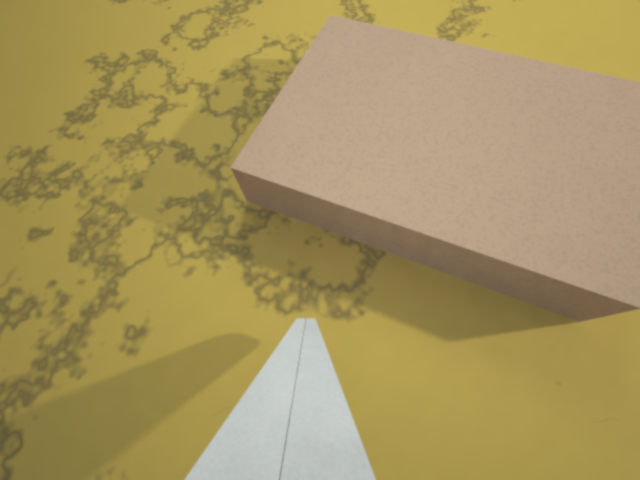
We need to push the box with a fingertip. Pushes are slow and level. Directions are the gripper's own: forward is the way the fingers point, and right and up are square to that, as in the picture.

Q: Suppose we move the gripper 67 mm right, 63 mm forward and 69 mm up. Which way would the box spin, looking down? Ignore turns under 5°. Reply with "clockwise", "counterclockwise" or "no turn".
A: no turn
